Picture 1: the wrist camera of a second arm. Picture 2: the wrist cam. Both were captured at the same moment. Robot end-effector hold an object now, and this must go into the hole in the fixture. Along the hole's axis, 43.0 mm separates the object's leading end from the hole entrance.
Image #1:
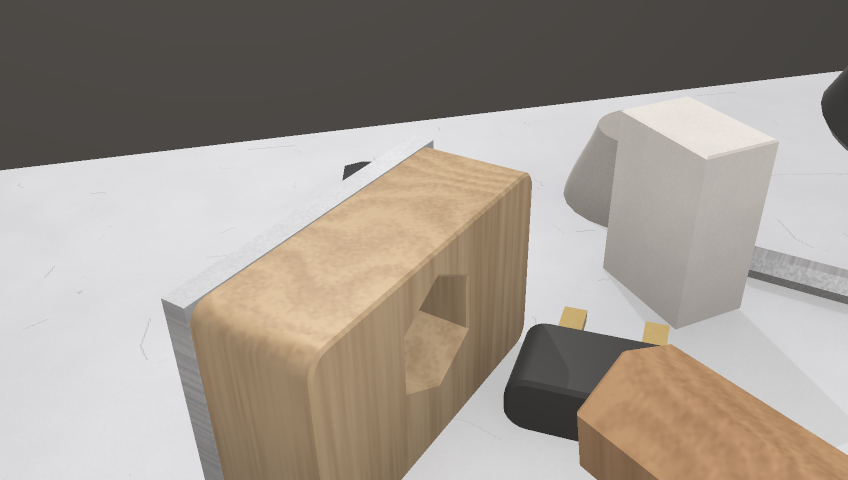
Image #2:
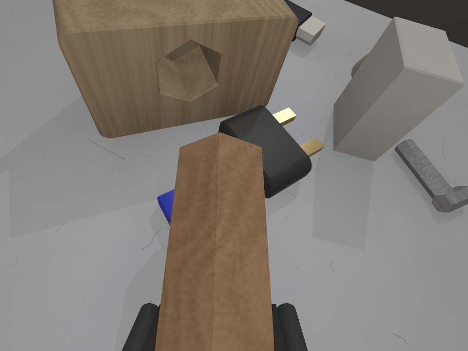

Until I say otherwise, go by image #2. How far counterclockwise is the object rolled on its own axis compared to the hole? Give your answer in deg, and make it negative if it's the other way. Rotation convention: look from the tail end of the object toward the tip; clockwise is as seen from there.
9
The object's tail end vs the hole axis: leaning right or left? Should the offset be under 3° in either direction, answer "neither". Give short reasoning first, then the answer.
Tip at [221, 157]
50 mm back along its center line: [217, 331]
If it were straight, that would be at [287, 315]
The difference has a component of 68.9 px left
At about 4.01 px/mm, that's 68.9 / 4.01 = 17.2 mm
Its tail end leans asin(17.2 / 50) = 20° that way, so its tip points right
Answer: Left
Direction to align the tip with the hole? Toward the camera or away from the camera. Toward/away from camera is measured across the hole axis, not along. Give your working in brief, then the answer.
Image #2: tip at [221, 157], hole at [190, 74]
Image #1: tip at [622, 401], hole at [439, 332]
Let g be the gap along the axis, d the offset away from image #2's camera, and s the offset to the right in image #2
s ≈ -1.3 mm
In image #2 it looks 27.5 mm out along the axis: 0.69 g + 0.73 d + 0.01 s = 27.5
In image #1 it looks 37.7 mm out along the axis: 0.91 g + 0.37 d + 0.2 s = 37.7
Solving: g = 42.9 mm, d = -2.8 mm
Answer: Away
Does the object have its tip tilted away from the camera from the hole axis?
Yes
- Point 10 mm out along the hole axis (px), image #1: [478, 347]
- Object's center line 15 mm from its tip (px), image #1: [685, 448]
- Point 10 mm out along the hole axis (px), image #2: [197, 91]
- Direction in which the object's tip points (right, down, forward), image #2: [0.00, -0.87, 0.49]
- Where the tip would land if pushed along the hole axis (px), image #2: [185, 70]
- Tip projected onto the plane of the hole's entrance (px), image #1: [433, 329]
